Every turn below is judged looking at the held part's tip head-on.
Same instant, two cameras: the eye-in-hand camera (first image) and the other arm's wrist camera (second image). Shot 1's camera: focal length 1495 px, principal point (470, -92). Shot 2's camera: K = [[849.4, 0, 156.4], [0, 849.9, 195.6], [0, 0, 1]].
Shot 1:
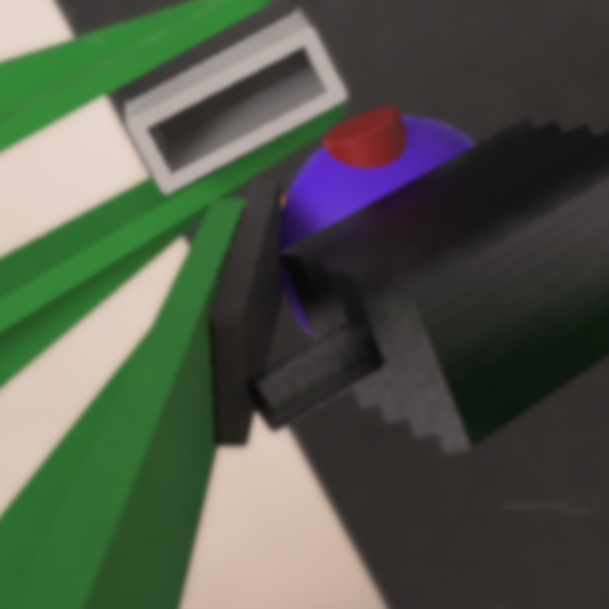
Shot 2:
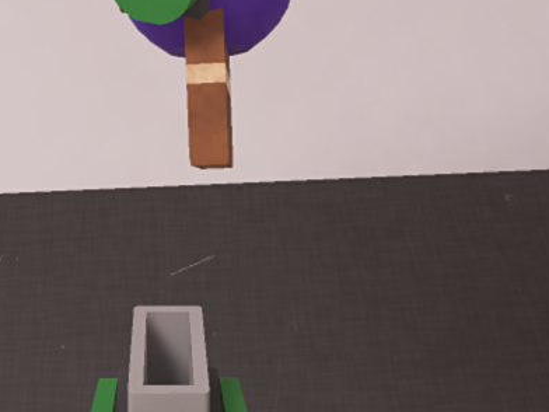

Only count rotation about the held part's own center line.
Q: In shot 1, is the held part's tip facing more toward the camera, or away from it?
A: Away
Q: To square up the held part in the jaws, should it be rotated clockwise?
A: No
